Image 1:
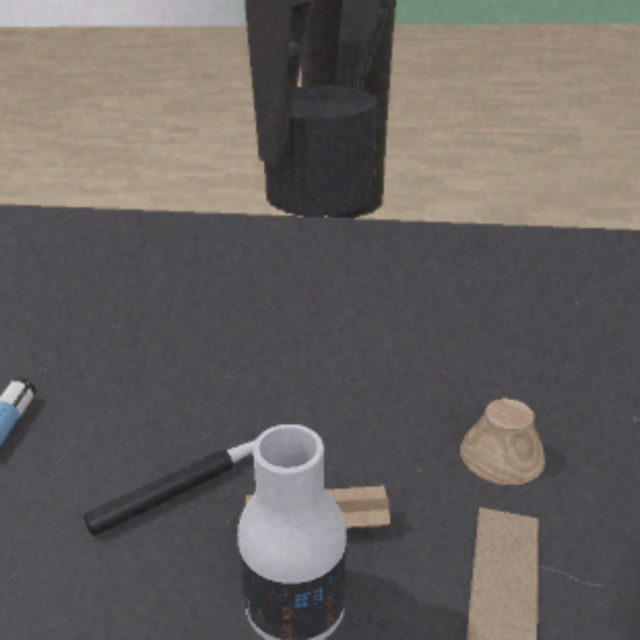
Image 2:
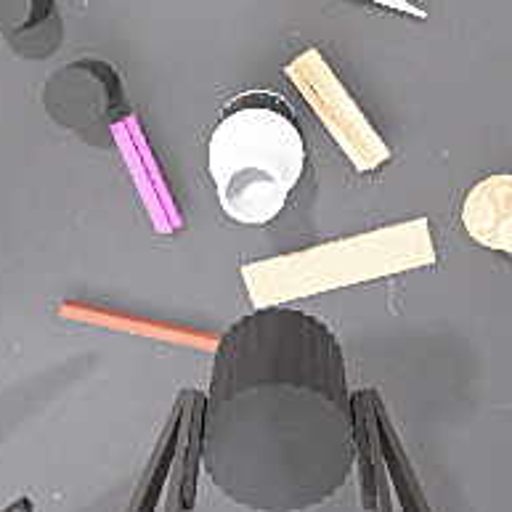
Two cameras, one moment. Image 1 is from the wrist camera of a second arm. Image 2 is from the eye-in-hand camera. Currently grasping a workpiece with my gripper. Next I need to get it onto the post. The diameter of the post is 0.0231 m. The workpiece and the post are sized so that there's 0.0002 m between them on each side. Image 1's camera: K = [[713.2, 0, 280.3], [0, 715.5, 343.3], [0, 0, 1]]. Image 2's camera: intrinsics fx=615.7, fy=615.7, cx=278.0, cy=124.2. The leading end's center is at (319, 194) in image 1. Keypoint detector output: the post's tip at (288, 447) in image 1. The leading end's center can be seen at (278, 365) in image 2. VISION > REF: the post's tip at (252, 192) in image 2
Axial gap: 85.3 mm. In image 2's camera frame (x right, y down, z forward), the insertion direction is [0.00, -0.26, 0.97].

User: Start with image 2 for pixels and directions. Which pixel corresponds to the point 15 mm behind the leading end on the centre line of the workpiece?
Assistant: (278, 414)
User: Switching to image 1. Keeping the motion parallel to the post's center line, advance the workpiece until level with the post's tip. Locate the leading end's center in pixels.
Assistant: (321, 438)
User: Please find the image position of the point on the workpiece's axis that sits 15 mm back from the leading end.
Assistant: (319, 137)
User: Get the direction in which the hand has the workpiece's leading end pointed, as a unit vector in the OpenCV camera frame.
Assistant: [0.04, 0.82, 0.57]
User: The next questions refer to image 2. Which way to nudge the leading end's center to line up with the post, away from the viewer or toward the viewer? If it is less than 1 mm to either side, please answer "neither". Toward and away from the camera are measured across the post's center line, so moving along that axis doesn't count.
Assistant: Toward
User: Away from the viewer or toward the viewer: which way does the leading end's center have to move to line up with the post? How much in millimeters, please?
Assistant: Toward, 6.6 mm
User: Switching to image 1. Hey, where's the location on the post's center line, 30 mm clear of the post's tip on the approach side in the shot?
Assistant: (285, 373)
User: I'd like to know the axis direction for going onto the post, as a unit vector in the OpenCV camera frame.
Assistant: [0.04, 0.82, 0.57]
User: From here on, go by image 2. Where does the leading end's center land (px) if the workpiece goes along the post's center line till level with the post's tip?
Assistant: (278, 211)
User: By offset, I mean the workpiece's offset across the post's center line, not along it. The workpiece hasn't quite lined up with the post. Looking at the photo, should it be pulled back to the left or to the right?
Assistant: It should be pulled back to the left.
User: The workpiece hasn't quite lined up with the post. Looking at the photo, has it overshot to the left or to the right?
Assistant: It has overshot to the right.
